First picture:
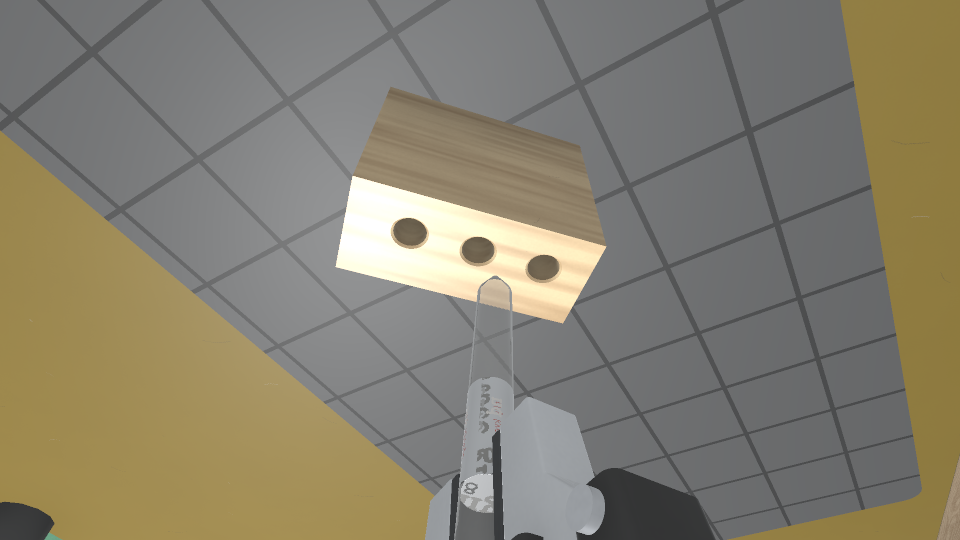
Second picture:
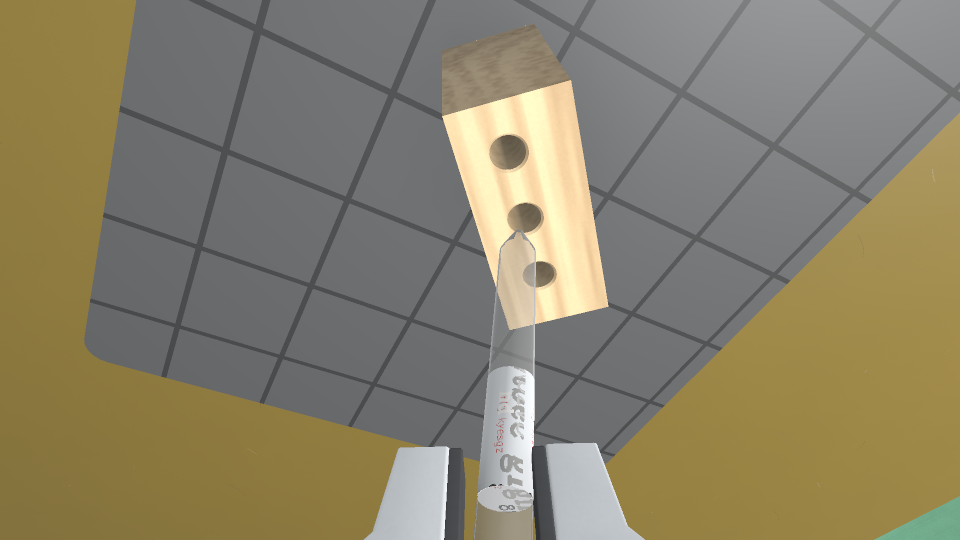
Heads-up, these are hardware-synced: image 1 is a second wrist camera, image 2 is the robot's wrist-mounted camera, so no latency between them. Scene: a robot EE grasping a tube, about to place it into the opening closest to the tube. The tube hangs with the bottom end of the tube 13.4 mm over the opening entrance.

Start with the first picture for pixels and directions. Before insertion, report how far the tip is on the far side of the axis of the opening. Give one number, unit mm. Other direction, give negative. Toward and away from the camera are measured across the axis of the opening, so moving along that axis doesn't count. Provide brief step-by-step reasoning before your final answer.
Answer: The first picture: tip at (495, 279), opening at (478, 251)
The second picture: tip at (518, 232), opening at (524, 219)
Let g be the gap along the axis, d the offset away from the first picture's camera, and s the offset to the right in the first picture
s ≈ 5.0 mm
In the first picture it looks 7.2 mm out along the axis: 0.6 g + 0.8 d - 0.02 s = 7.2
In the second picture it looks -2.3 mm across the axis (right is positive): 0.96 d - 0.29 s = -2.3
Solving: g = 13.3 mm, d = -0.9 mm
Answer: -0.9
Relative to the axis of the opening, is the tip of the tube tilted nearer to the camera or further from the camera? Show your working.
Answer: If it were straight, the tube would be seen about 39° from end-on
It's seen about 29° from end-on
Its back end leans 39 - 29 = 10° nearer to the camera, so its tip points further from the camera
Answer: further
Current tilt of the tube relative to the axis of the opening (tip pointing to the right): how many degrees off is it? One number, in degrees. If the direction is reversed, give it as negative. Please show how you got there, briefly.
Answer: Tip at (495, 279)
50 mm back along its center line: (490, 406)
If it were straight, that would be at (494, 438)
The difference has a component of 5.5 px to the left
At about 5.12 px/mm, that's 5.5 / 5.12 = 1.1 mm
Its back end leans asin(1.1 / 50) = 1° that way, so its tip points to the right
Answer: 1
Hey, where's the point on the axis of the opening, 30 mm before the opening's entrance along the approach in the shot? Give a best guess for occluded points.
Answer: (474, 323)
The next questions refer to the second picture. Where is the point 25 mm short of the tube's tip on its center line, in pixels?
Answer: (515, 301)
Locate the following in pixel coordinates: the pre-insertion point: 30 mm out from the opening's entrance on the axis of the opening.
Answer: (540, 283)
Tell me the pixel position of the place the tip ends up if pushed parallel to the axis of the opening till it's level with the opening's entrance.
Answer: (513, 207)
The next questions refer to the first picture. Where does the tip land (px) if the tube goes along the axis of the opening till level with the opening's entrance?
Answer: (495, 249)
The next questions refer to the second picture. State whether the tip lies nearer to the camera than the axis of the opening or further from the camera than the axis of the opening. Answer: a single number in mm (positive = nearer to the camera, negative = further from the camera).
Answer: 4.5
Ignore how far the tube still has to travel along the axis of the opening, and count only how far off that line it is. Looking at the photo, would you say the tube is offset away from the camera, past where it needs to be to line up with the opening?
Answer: No
